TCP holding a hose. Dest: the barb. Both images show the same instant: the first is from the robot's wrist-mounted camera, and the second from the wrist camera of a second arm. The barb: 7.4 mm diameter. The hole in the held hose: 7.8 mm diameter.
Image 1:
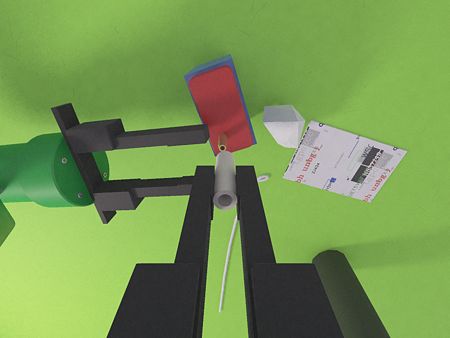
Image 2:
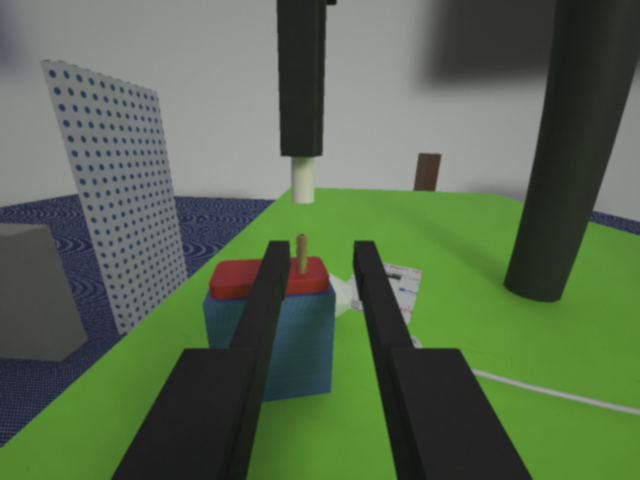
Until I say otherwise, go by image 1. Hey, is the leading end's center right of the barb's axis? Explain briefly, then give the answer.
Leading end at x=225, y=158, barb at x=222, y=148
Gap along the axis ≈ 19.6 mm
Pushed straight on, it lands at x=225, y=148
Its miss has a component of 2.7 px right
Scale that way ≈ 1.27 px/mm
Offset = 2.7 / 1.27 = 2.1 mm
Answer: yes
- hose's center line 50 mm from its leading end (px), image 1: x=225, y=199
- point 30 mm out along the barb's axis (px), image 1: x=222, y=165
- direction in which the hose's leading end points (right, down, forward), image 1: [0.00, -0.47, 0.88]
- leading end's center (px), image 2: x=302, y=201
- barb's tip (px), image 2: x=301, y=235
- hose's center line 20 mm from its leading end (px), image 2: x=302, y=165
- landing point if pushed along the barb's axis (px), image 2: x=302, y=233
